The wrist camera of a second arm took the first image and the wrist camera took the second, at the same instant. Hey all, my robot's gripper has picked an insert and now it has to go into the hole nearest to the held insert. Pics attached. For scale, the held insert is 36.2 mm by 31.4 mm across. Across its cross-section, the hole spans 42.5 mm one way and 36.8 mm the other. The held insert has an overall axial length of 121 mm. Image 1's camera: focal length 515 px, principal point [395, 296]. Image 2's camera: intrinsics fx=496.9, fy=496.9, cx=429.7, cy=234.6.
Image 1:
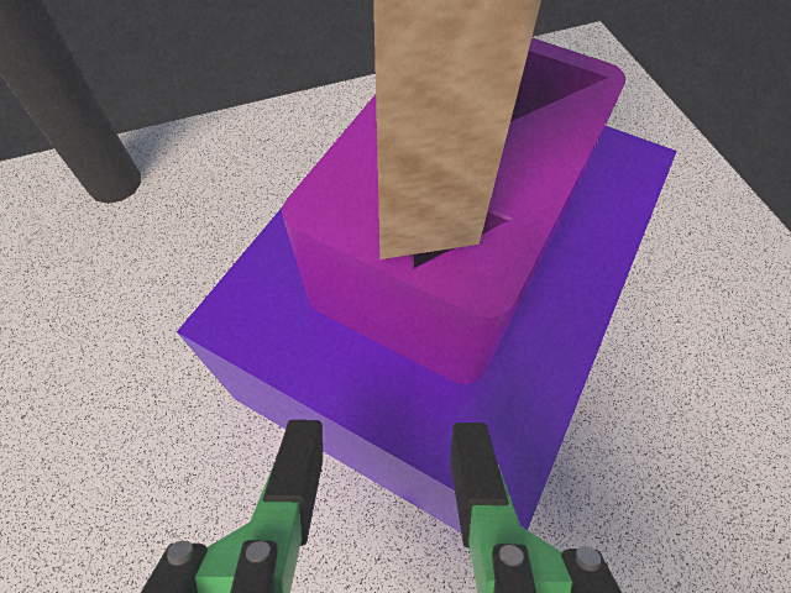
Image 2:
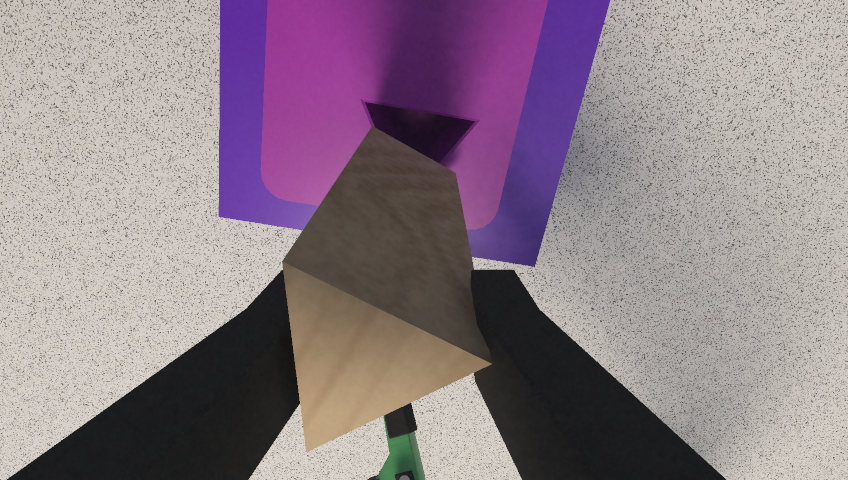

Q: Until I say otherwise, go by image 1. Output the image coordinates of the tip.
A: [423, 228]
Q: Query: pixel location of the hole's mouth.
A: [444, 219]
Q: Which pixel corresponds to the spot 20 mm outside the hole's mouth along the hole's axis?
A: [449, 183]
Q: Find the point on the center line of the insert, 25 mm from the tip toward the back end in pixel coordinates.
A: [428, 181]
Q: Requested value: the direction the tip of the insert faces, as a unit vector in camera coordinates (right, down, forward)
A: [-0.01, 0.51, 0.86]
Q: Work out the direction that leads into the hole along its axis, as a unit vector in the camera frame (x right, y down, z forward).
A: [0.00, 0.49, 0.87]
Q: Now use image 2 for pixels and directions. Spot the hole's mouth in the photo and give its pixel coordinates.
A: [415, 143]
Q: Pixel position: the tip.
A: [401, 173]
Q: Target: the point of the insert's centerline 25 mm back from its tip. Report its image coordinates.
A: [397, 191]
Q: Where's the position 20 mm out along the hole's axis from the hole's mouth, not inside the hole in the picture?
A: [413, 156]
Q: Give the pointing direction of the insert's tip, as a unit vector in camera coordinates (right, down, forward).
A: [0.00, -0.37, 0.93]
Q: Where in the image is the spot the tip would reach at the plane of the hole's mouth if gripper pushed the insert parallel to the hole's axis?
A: [402, 169]
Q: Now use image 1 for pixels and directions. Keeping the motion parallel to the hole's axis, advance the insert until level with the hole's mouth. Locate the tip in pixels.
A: [423, 236]
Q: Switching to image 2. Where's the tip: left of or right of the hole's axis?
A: left
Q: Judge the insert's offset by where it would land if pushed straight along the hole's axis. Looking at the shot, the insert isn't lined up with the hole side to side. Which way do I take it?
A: Right
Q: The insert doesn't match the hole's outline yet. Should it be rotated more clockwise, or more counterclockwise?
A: It should be rotated more counterclockwise.
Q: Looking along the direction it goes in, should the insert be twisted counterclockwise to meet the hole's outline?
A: Yes.
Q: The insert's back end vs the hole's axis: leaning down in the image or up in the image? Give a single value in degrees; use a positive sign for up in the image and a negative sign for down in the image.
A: 1.3
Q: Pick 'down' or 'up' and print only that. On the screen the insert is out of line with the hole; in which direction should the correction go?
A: up
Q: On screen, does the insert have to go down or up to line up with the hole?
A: Up
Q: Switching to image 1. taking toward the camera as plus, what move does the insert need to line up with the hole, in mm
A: -9.0 mm
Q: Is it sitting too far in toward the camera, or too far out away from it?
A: Too far in toward the camera
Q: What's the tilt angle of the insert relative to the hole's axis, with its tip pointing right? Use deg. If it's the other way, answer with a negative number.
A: -0.5
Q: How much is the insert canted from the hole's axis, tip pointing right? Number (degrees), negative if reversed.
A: -0.5
